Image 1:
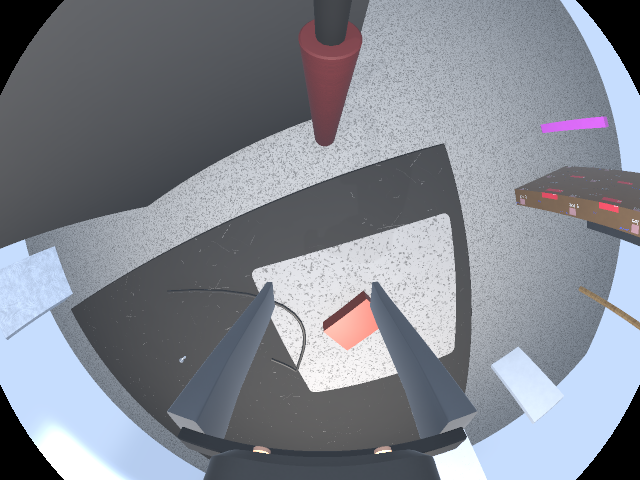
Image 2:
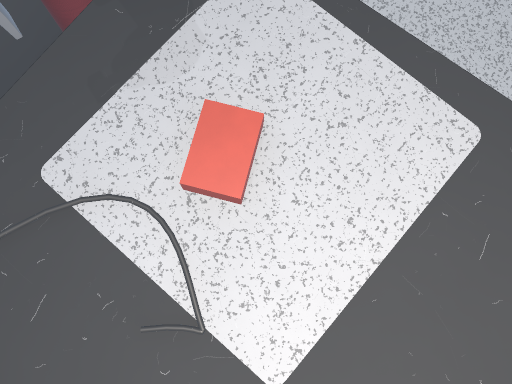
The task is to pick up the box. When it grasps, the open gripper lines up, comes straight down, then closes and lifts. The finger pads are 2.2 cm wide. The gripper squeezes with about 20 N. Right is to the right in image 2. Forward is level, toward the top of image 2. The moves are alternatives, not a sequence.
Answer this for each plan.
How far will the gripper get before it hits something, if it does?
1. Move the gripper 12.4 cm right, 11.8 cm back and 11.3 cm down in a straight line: All the way
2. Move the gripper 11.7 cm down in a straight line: All the way
